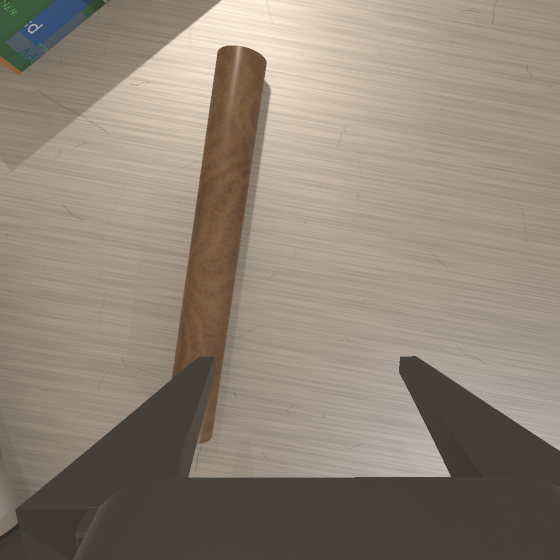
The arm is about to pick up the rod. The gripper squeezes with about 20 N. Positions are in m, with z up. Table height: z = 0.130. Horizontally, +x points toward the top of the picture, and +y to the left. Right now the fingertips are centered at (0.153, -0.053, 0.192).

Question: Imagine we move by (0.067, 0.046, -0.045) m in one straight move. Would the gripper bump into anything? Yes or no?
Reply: No
